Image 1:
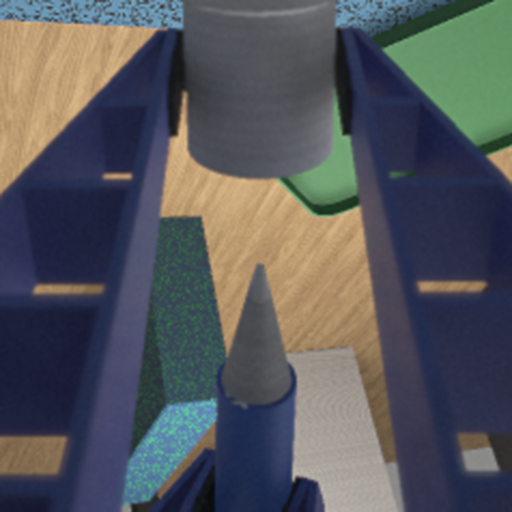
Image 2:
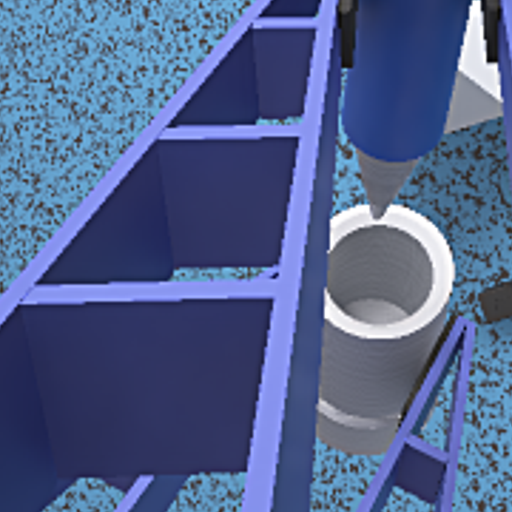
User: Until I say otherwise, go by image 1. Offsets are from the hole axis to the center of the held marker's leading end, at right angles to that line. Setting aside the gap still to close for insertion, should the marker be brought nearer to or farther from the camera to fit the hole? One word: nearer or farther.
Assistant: farther
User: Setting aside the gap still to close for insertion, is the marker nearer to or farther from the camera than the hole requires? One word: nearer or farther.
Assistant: nearer
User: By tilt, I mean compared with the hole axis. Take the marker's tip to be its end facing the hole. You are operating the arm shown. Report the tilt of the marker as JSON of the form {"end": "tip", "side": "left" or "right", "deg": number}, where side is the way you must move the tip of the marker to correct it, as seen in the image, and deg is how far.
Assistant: {"end": "tip", "side": "left", "deg": 2}
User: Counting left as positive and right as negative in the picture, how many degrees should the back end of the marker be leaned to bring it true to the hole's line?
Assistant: -2°
